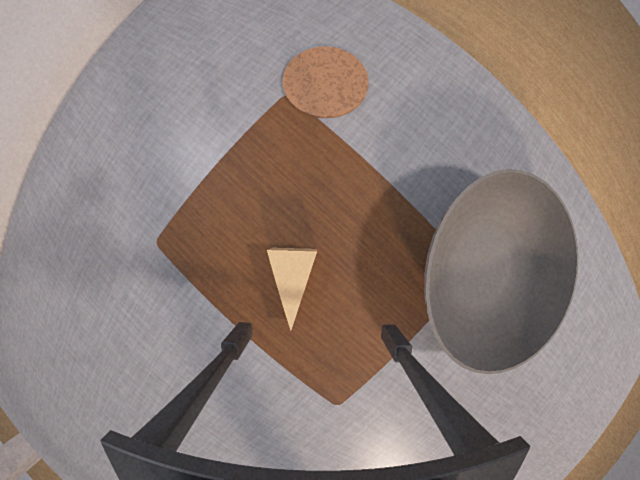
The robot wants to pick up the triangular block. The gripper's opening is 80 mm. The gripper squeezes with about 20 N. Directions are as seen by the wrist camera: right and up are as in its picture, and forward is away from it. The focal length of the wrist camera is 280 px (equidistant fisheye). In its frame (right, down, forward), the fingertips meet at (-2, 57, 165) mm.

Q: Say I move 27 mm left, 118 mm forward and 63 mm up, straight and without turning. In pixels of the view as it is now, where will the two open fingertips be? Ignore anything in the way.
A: (252, 233) and (330, 234)

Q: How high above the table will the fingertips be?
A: -18 mm

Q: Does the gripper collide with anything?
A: Yes.

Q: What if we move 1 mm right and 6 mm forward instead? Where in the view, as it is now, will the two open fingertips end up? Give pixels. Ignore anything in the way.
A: (256, 327) and (380, 328)

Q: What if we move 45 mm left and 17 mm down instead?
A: (189, 348) and (308, 358)

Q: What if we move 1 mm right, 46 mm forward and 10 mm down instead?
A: (268, 324) and (369, 325)
